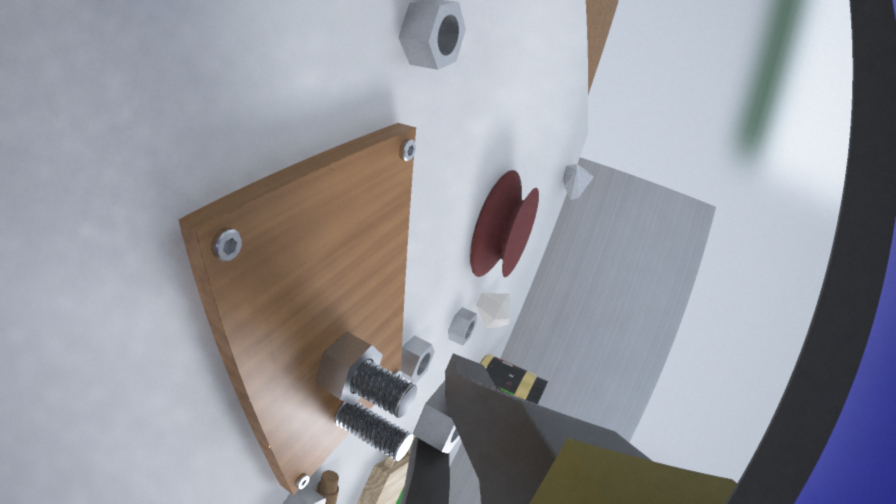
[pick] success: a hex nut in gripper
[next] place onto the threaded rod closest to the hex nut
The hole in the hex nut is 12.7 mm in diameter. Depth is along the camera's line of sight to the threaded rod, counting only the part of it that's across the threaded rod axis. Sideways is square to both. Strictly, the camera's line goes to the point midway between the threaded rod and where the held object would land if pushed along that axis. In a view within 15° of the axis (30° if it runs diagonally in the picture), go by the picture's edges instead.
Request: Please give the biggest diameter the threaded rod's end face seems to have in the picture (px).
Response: 38
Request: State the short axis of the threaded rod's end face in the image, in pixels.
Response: 11
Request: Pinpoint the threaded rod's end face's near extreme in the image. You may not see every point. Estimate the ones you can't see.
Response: (402, 399)
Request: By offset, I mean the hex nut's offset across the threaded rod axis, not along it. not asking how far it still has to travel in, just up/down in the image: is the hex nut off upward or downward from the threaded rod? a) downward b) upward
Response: b
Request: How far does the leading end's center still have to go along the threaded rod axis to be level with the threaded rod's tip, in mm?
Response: 7 mm
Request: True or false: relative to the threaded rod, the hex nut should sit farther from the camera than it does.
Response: False
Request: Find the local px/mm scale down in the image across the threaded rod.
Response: 3.3
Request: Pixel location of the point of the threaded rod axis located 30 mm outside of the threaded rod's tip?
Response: (498, 447)
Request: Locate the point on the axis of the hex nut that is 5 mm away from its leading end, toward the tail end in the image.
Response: (446, 416)
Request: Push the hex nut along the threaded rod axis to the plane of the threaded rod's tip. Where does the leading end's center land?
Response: (414, 399)
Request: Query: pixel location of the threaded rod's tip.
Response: (407, 401)
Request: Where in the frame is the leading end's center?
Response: (432, 409)
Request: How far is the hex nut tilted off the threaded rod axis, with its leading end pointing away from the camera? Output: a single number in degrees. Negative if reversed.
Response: 1
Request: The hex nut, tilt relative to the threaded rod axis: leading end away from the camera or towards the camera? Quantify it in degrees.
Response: 1° away
